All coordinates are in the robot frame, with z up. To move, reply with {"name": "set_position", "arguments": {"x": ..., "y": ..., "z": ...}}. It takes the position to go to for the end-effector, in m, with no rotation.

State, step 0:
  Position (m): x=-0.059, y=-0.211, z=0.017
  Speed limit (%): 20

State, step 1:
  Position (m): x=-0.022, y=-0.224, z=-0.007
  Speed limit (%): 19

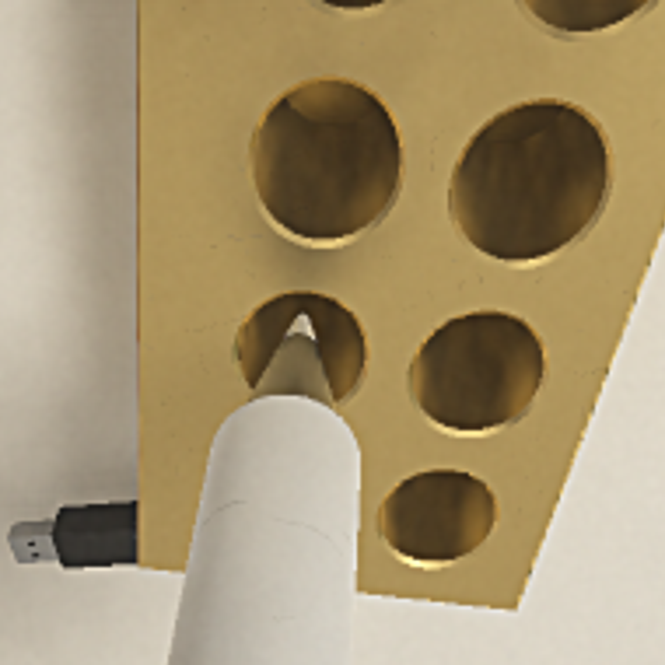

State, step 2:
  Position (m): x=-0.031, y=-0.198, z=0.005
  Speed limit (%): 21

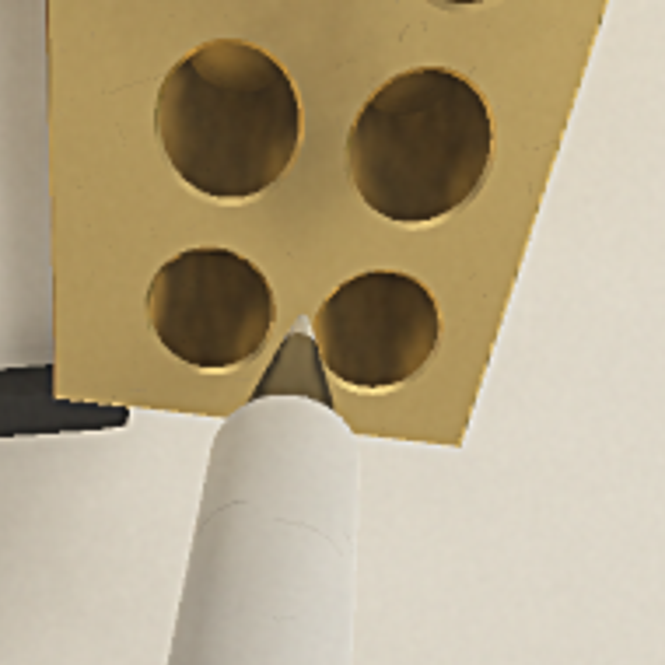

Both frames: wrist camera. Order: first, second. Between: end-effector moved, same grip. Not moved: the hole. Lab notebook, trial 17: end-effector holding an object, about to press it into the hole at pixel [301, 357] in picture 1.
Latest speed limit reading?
21%
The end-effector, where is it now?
x=-0.031, y=-0.198, z=0.005
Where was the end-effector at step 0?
x=-0.059, y=-0.211, z=0.017
